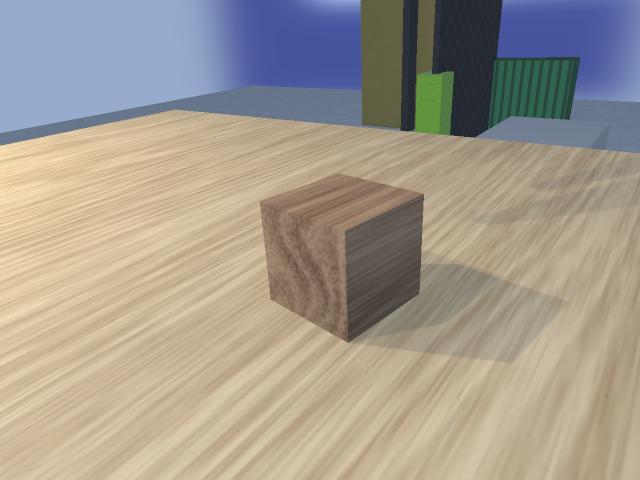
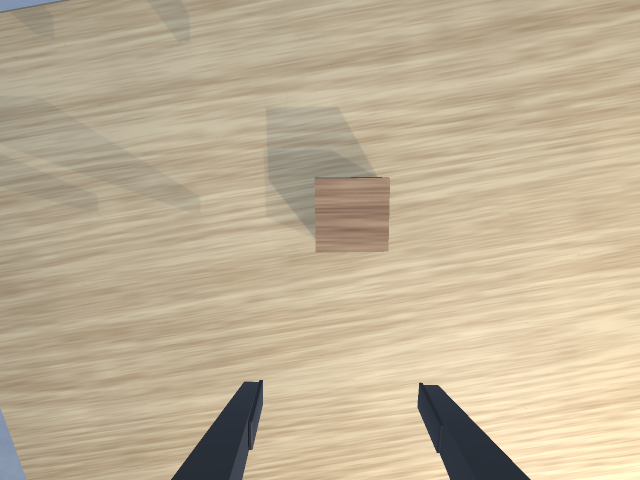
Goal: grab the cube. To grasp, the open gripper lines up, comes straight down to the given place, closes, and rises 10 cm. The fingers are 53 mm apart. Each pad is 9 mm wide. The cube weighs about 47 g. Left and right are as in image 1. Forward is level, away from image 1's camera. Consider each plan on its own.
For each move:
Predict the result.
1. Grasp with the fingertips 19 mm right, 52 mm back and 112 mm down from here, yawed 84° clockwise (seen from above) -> It's held firmly, and lifts cleanly.
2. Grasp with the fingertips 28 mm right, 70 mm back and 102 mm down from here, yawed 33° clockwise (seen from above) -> It slips out as the fingers close.
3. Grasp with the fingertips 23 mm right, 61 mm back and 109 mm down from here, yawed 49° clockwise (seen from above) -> It slips out as the fingers close.
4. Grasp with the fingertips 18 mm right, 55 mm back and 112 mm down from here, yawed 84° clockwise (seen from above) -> It's held firmly, and lifts cleanly.
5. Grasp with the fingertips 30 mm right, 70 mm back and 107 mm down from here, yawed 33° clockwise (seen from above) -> It slips out as the fingers close.
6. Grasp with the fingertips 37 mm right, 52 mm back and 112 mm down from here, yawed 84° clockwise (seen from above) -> A finger hits the cube on the way in.
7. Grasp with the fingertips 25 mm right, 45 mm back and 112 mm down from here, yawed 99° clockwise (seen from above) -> It's held firmly, and lifts cleanly.
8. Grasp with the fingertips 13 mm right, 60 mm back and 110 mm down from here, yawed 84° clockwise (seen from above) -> It's held firmly, and lifts cleanly.
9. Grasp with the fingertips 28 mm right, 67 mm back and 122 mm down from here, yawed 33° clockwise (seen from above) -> It slips out as the fingers close.
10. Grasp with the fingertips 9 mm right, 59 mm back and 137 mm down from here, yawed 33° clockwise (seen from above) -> A finger hits the cube on the way in.
